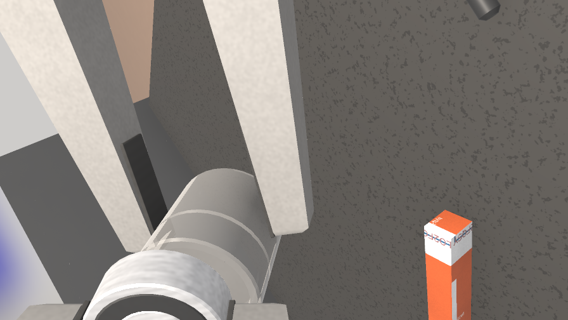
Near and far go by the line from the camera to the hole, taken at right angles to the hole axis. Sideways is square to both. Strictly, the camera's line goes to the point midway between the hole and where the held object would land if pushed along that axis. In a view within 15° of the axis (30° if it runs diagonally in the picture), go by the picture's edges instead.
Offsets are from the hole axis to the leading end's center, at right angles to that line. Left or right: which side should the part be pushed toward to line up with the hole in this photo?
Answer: right
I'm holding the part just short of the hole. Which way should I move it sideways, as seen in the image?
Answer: Right.
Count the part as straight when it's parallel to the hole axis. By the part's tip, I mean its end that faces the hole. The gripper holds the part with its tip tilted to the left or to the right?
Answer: The tip is tilted to the left.
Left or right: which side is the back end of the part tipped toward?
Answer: Right
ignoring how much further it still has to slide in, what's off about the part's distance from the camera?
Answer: it's too close
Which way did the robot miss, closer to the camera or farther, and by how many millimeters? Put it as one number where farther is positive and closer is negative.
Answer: -7.5 mm
